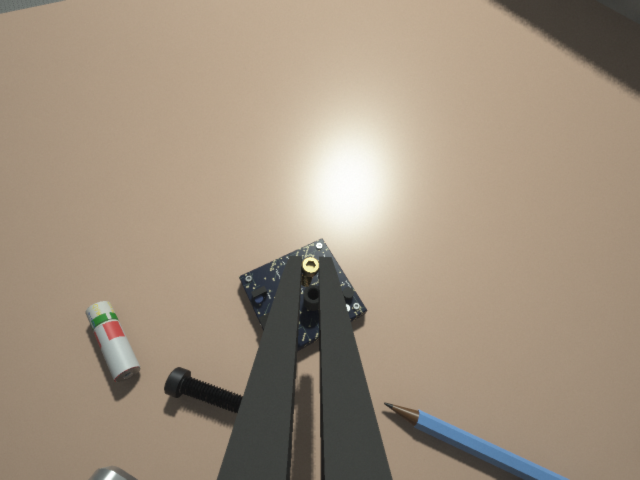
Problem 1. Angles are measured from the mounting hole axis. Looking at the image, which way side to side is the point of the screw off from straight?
Left
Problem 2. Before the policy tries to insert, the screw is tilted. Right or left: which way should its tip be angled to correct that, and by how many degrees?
Right, 6 degrees
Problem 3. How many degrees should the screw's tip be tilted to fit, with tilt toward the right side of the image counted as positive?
6°
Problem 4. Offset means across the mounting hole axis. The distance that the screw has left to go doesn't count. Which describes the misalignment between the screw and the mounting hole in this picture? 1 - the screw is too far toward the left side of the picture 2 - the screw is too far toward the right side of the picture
1
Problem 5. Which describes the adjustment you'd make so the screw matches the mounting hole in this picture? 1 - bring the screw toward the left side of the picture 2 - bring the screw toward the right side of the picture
2
